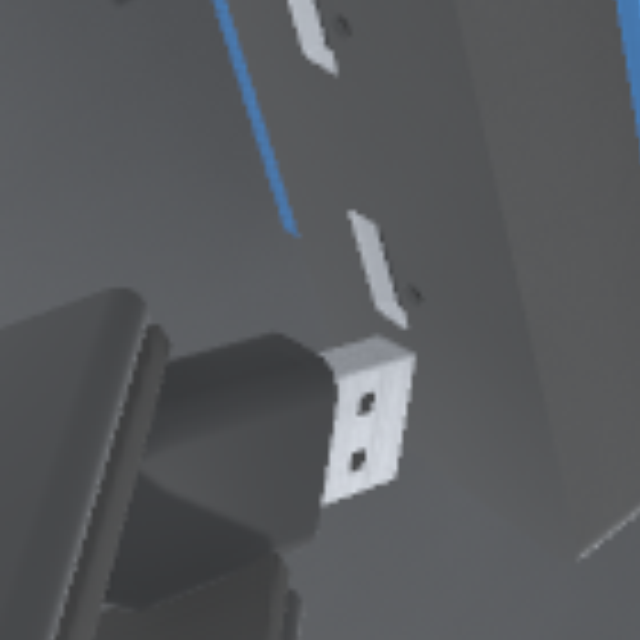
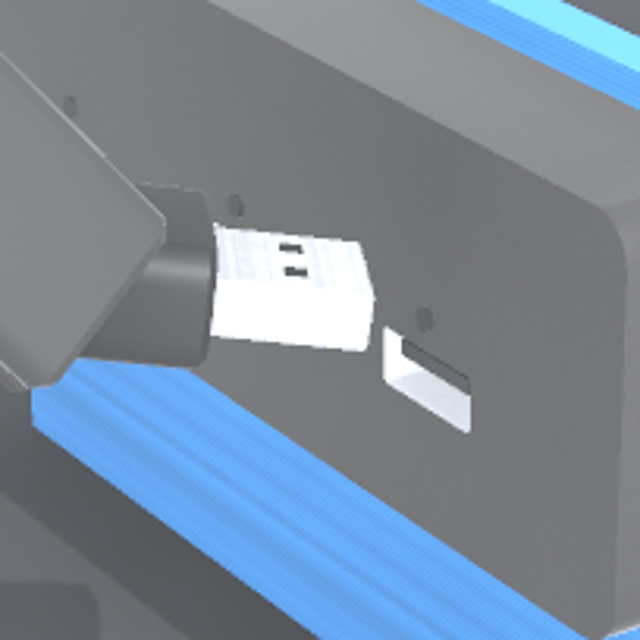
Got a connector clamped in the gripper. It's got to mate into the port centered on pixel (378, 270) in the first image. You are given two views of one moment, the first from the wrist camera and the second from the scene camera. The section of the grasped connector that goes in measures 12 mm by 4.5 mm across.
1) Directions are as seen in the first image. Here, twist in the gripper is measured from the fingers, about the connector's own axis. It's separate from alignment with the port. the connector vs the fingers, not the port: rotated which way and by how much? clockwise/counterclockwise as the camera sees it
clockwise, 21°
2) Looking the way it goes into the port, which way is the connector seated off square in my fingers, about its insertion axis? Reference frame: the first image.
Clockwise
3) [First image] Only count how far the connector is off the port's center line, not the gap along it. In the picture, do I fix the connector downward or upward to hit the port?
Fix it upward in the picture.
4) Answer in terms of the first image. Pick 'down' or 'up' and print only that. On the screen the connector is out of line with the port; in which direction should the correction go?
up
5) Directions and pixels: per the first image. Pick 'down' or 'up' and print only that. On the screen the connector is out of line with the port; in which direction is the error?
down
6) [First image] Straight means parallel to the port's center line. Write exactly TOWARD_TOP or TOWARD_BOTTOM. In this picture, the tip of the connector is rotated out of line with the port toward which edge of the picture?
TOWARD_BOTTOM
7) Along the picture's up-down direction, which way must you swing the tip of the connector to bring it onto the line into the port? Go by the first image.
Upward
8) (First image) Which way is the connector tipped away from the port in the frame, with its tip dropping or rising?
dropping
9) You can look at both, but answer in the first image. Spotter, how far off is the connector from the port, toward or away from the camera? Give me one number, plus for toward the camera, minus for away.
+4.5 mm
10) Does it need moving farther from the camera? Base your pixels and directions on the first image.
Yes.
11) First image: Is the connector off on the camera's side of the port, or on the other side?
the camera's side
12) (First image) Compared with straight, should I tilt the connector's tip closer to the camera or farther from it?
Closer to the camera.
